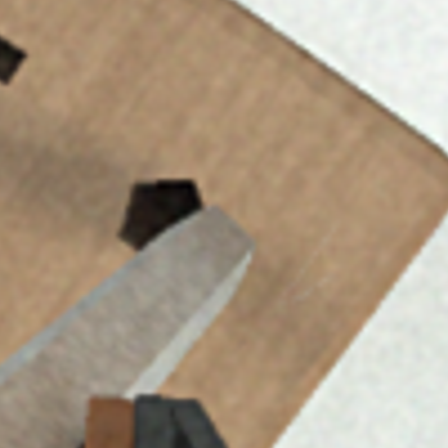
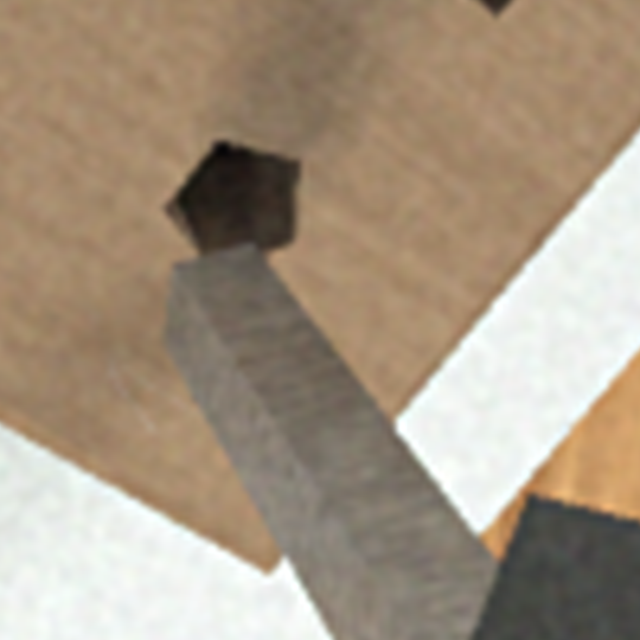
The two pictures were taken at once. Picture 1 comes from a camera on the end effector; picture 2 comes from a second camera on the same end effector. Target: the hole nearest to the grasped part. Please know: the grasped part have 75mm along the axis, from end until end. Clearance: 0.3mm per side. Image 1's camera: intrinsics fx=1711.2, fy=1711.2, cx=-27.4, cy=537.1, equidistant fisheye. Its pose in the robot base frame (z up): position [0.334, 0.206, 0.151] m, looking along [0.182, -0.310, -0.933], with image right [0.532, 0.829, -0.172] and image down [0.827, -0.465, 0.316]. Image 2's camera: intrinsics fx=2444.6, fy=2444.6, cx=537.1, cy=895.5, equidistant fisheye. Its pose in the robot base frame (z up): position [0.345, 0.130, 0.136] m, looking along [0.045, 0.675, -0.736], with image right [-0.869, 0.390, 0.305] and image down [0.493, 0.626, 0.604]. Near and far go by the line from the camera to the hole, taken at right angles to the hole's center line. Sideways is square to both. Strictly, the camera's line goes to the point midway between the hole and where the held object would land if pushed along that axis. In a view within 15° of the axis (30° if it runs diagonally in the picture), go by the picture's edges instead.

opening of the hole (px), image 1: [165, 221]
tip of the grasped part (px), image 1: [210, 250]
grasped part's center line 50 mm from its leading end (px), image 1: [52, 407]
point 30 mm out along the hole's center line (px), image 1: [136, 284]
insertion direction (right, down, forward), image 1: [0.17, -0.32, 0.93]
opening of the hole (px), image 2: [237, 205]
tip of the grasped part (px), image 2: [223, 306]
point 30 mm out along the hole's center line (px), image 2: [371, 449]
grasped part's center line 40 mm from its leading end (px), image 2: [417, 595]
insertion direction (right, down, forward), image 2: [-0.30, -0.60, 0.74]
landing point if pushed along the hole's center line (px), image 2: [205, 270]
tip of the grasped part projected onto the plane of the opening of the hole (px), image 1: [212, 241]

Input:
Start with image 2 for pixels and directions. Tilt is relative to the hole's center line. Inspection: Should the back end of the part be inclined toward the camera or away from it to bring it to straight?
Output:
The back end should be inclined 7° away from the camera.

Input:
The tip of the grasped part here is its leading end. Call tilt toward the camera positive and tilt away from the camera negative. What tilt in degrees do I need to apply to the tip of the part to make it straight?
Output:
+7°

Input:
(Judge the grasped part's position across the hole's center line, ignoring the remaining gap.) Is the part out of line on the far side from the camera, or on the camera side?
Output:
On the far side from the camera, 2.7 mm.

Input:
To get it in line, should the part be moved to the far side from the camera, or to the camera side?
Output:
To the camera side, 2.7 mm.

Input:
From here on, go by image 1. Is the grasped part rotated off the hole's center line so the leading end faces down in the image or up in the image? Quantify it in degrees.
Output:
up, 1°
